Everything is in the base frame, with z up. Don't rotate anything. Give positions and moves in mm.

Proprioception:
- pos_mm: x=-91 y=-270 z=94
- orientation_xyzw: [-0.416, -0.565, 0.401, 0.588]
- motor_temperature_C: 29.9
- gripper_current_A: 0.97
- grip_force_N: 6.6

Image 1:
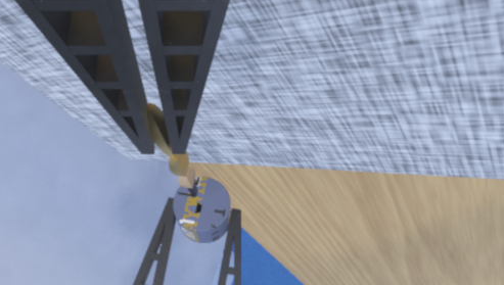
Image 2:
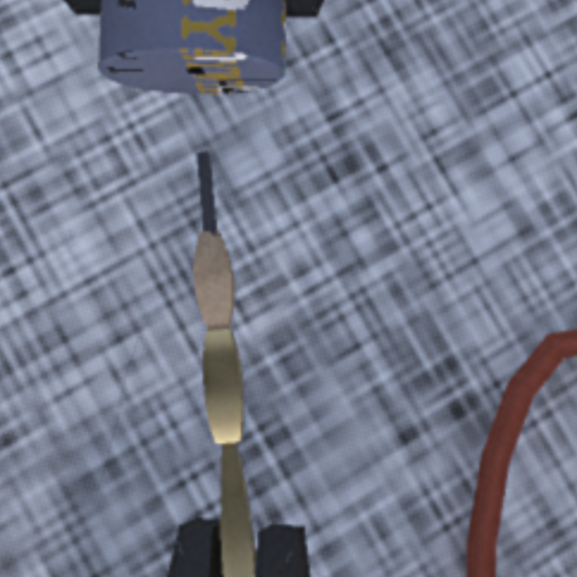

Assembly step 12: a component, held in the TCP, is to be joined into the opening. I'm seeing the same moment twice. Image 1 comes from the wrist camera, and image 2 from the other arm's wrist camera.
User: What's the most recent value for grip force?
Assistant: 6.6 N
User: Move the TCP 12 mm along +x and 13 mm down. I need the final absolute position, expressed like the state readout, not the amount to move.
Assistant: x=-79 y=-270 z=81
